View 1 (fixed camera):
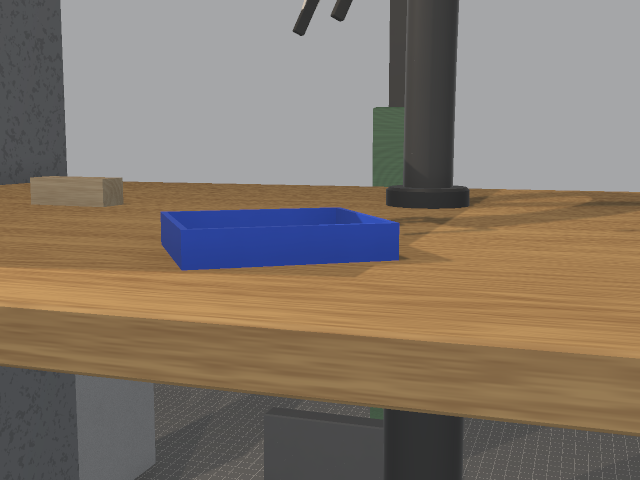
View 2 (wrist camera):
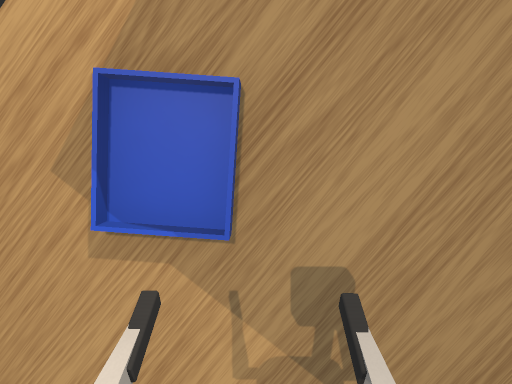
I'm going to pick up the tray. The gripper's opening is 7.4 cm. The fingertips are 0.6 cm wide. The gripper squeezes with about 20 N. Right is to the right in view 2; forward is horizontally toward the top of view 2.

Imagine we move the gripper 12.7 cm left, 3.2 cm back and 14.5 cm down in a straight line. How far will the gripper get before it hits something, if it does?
All the way
